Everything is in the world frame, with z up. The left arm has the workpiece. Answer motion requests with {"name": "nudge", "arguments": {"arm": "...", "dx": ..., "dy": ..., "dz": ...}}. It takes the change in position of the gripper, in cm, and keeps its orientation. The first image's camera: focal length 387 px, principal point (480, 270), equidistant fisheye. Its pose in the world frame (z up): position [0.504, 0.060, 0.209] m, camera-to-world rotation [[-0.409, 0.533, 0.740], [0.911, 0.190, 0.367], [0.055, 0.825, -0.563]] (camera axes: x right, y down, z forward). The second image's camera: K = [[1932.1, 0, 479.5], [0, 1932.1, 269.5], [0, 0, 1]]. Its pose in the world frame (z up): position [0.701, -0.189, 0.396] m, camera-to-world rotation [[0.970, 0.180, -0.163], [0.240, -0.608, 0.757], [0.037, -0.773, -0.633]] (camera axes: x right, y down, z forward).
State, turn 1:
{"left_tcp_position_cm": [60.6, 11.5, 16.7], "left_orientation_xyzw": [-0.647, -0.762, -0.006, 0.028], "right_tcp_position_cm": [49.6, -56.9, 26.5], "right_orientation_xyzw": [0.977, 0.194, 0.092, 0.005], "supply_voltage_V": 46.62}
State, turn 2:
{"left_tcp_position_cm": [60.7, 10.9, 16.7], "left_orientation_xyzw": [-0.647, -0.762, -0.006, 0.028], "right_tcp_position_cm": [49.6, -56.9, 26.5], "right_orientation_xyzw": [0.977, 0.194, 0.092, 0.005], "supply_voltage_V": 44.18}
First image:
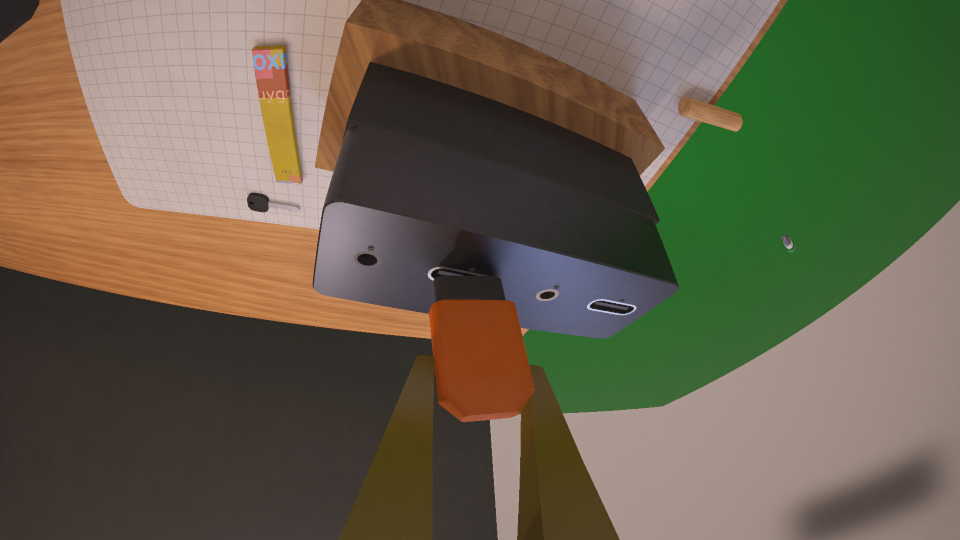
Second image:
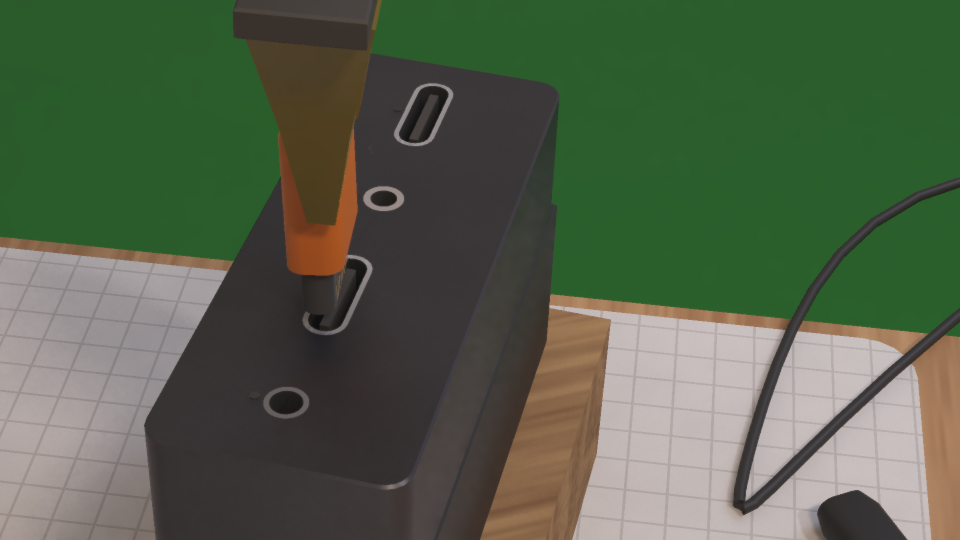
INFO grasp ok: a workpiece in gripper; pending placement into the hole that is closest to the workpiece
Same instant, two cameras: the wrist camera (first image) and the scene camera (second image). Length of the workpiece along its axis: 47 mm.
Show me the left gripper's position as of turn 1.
[60.6, 11.5, 16.7]
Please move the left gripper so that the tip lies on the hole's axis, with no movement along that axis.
{"name": "nudge", "arguments": {"arm": "left", "dx": 0.3, "dy": 0.0, "dz": 0.0}}
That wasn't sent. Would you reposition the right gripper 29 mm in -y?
{"name": "nudge", "arguments": {"arm": "right", "dx": 0.0, "dy": -2.9, "dz": 0.0}}
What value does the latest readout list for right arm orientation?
[0.977, 0.194, 0.092, 0.005]
